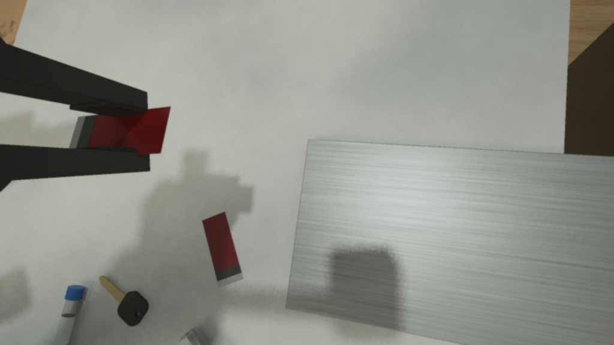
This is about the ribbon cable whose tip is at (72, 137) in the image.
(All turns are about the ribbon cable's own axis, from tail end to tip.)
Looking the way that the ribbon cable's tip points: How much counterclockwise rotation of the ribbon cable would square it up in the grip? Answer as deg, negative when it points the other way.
18
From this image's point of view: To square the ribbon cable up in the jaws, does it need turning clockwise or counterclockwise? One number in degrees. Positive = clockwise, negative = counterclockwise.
-18
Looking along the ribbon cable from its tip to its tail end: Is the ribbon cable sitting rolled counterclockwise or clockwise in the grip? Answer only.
counterclockwise
